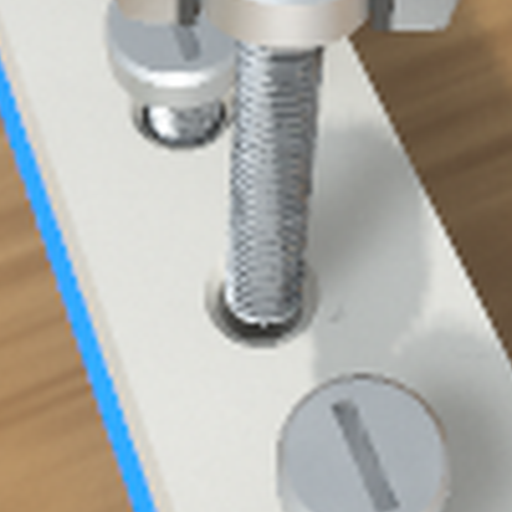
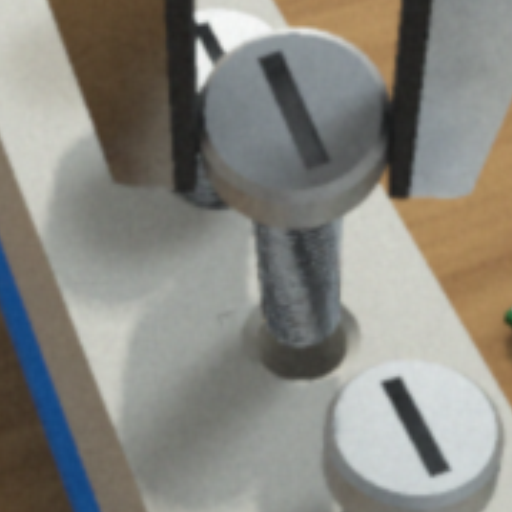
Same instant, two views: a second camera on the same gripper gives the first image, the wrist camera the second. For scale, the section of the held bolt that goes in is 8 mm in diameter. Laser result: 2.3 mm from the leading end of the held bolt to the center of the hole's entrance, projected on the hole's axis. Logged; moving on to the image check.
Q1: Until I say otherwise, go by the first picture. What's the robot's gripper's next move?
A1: Tilt the held bolt's upper end 2° left and 19° closer to the camera, pivoting on its tip. Move the held bolt 1.3 mm farther from the camera. Then slide it straight in.
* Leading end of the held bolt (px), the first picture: [263, 296]
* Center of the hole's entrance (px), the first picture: [261, 294]
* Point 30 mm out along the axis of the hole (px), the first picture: [264, 146]
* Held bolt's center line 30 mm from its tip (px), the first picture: [279, 62]
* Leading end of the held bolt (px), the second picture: [301, 310]
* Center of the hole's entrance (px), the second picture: [301, 335]
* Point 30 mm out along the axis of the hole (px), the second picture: [310, 117]
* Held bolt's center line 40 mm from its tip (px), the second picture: [294, 125]
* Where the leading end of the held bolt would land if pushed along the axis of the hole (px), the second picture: [300, 325]
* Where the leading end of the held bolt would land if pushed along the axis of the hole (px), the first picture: [262, 306]
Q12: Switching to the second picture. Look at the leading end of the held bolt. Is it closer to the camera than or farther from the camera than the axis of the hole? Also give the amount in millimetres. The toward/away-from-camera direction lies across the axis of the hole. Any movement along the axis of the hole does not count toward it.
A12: Farther, 1.3 mm
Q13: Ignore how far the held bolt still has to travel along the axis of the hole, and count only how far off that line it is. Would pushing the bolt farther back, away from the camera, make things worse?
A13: Yes
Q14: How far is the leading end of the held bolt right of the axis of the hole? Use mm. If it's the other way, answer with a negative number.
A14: -0.2
